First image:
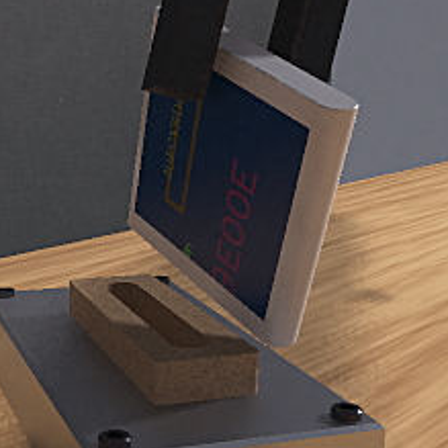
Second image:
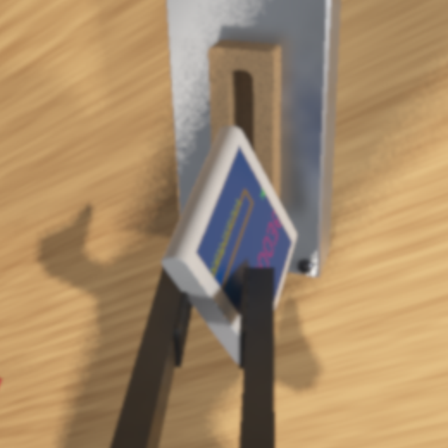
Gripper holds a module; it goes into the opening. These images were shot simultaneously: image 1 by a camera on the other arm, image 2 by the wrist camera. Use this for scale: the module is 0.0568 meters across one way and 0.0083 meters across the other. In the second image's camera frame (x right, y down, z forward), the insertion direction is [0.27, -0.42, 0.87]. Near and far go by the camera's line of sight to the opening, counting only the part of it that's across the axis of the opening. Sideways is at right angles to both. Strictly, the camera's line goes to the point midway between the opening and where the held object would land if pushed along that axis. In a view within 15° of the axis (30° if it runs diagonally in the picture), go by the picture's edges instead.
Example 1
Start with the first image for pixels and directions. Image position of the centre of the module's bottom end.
(205, 277)

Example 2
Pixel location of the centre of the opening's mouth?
(152, 311)

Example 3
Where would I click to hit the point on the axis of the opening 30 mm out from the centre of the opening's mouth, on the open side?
(153, 182)

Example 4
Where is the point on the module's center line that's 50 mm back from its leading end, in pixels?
(246, 62)

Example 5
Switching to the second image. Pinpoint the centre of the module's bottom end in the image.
(260, 186)

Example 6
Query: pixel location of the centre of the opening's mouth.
(241, 147)

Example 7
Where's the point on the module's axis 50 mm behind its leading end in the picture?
(215, 311)

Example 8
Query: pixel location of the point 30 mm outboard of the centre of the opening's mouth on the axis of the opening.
(212, 186)

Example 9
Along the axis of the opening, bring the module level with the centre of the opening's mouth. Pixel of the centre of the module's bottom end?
(268, 173)

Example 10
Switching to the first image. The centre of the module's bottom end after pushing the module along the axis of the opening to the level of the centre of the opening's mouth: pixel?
(204, 318)

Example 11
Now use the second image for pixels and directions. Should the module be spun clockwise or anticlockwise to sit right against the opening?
clockwise

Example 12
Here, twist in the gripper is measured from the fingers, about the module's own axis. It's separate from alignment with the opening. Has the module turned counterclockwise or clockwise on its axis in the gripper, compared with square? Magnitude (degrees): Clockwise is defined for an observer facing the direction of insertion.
Counterclockwise, 23°

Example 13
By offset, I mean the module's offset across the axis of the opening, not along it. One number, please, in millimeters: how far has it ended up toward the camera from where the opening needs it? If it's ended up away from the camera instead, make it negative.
-2.9 mm

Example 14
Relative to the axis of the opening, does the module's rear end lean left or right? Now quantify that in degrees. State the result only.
Right, 10°

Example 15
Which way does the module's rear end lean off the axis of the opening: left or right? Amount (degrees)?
Right, 10°

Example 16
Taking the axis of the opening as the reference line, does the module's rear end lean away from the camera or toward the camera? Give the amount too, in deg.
Away, 17°

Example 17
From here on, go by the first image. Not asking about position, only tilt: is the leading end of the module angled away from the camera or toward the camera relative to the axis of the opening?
Away

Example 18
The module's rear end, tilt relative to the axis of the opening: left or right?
Right

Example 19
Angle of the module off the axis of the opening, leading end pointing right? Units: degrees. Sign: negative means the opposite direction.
-7
